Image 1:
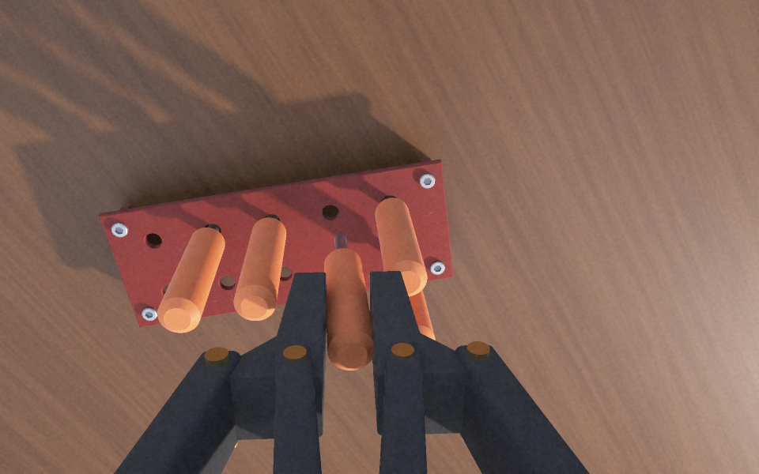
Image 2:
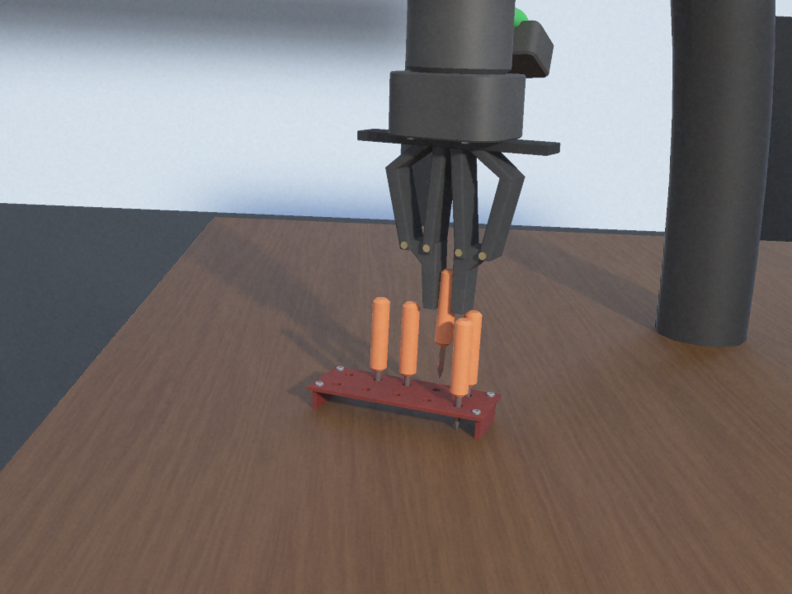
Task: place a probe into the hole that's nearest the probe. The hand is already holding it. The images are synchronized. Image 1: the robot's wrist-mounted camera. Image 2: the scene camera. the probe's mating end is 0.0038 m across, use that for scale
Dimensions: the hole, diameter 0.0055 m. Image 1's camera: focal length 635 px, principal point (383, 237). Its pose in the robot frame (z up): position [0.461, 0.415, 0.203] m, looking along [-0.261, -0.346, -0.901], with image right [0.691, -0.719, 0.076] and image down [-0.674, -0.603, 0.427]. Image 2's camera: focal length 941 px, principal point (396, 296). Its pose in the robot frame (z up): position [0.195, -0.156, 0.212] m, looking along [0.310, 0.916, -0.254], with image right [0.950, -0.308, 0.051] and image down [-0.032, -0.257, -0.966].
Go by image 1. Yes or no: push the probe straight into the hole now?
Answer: No. Move the probe 0.0028 m to the left and 0.0029 m toward the viewer. Then guide it straight in.
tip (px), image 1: (339, 231)
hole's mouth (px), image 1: (330, 212)
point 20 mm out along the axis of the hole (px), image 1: (330, 238)
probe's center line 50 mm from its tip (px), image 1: (347, 311)
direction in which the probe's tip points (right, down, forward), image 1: [-0.10, -0.41, 0.91]
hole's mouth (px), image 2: (436, 389)
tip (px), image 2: (439, 378)
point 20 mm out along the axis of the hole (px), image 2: (438, 359)
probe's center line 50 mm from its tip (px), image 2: (447, 300)
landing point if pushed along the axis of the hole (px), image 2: (438, 392)
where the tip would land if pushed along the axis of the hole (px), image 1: (339, 220)
